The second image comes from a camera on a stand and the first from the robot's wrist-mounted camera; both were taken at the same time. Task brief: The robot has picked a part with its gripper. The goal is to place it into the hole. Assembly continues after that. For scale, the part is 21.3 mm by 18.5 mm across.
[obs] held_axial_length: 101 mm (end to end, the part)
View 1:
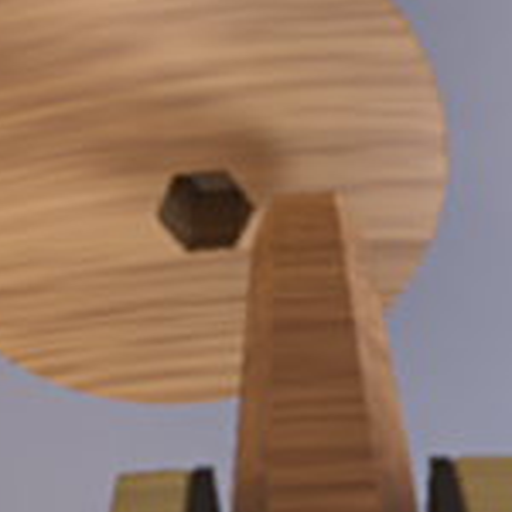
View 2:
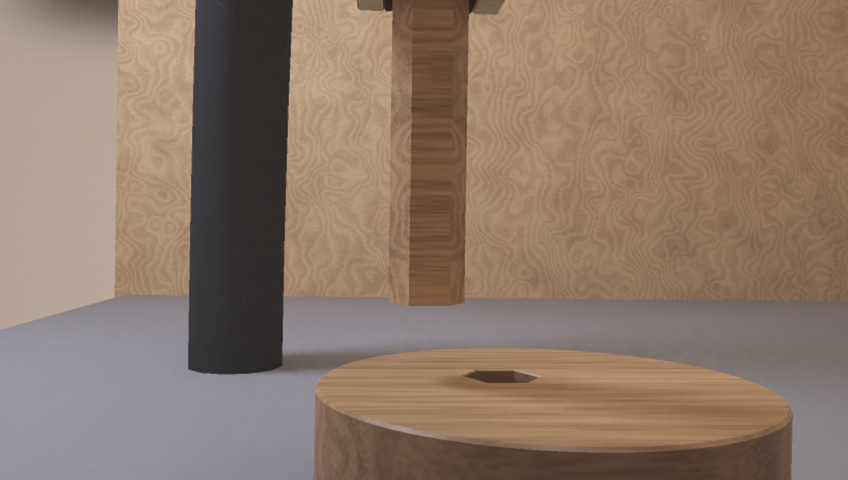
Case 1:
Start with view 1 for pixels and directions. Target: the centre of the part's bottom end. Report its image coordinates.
(308,236)

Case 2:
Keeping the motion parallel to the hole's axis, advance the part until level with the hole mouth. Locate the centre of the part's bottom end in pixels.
(306,201)

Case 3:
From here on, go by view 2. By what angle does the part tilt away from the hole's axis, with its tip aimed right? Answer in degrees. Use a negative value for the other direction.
0

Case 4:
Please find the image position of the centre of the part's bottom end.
(426,302)

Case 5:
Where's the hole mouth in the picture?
(501,375)

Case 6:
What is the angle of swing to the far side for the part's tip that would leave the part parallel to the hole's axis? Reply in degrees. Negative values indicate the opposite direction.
0

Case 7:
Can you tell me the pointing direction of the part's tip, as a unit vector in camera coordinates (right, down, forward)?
[-0.01, 1.00, 0.01]

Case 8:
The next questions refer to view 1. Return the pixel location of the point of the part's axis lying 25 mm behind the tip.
(312,293)

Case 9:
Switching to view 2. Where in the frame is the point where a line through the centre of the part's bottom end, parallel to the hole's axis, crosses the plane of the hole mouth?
(425,376)

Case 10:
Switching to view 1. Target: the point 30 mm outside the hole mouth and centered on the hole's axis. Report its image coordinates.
(190,269)

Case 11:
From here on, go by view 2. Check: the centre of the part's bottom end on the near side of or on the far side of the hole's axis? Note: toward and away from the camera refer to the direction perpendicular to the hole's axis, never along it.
near side

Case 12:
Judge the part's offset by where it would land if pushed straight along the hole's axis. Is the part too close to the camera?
Yes.

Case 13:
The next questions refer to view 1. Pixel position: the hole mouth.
(204,212)

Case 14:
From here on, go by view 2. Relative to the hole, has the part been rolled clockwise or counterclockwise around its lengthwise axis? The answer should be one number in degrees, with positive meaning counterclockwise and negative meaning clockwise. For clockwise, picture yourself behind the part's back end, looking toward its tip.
0

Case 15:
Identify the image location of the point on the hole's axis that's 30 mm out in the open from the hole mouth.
(503,269)

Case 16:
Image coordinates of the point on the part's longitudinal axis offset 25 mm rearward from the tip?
(427,213)

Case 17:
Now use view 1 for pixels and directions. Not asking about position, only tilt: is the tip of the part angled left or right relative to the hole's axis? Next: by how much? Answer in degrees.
0 degrees

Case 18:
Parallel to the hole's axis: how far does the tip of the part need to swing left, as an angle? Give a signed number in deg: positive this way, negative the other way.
0

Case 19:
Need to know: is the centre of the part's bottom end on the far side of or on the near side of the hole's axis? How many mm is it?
near side, 5 mm

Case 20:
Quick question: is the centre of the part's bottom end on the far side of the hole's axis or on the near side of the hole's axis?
near side
